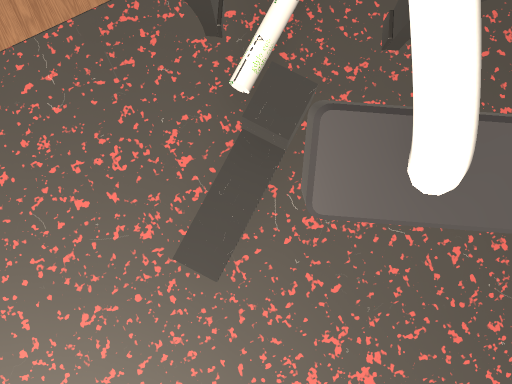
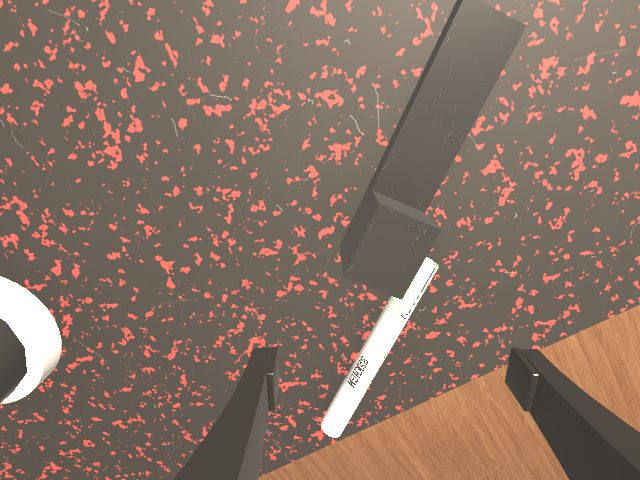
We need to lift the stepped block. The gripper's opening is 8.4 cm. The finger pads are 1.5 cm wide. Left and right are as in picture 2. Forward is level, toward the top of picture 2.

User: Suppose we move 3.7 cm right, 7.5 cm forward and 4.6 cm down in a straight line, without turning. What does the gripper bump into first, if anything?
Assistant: Nothing
